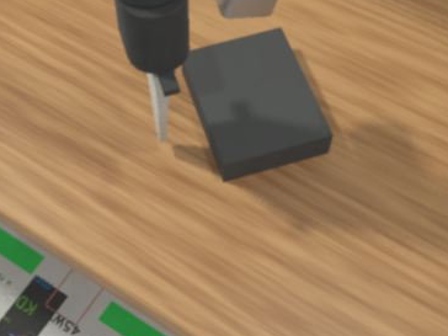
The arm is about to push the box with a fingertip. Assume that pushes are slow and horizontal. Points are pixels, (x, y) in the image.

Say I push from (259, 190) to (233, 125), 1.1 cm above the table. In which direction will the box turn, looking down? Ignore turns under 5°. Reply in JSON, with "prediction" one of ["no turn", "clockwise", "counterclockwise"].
{"prediction": "clockwise"}
